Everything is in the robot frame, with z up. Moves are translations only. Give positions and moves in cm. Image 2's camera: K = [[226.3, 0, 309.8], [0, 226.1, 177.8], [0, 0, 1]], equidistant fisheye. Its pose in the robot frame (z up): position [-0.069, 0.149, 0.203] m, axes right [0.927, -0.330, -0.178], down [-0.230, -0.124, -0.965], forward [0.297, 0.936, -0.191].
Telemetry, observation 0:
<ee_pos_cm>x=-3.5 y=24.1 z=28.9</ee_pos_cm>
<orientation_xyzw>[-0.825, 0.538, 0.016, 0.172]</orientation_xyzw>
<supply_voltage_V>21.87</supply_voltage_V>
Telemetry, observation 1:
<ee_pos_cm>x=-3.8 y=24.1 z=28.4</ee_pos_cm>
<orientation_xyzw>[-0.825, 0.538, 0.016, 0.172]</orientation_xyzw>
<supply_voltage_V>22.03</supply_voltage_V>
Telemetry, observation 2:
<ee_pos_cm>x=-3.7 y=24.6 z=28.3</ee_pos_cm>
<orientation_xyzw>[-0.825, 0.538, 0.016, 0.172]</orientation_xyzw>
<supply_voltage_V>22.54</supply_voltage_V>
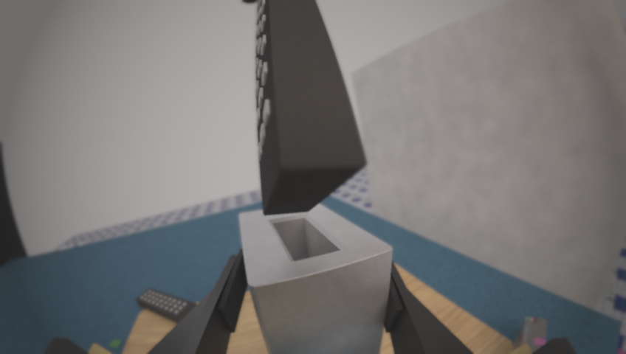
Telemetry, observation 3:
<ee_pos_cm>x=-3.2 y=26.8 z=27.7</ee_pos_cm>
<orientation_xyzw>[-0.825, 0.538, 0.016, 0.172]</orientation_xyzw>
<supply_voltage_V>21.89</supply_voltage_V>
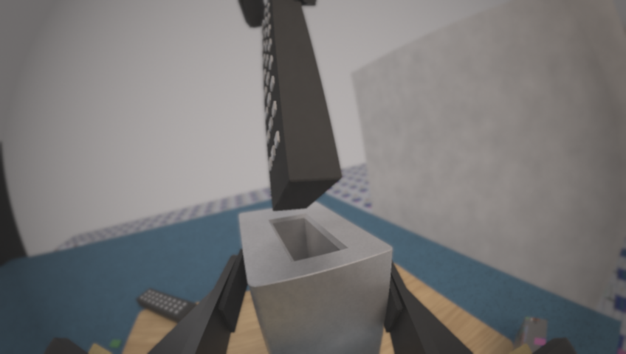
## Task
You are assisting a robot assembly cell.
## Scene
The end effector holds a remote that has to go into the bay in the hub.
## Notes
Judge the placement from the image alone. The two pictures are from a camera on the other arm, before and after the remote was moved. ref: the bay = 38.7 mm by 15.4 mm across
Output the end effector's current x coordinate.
-3.2
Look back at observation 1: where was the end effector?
x=-3.8 y=24.1 z=28.4
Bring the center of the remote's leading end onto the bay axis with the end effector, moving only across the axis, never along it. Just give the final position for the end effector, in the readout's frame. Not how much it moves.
x=-3.1 y=27.5 z=27.7
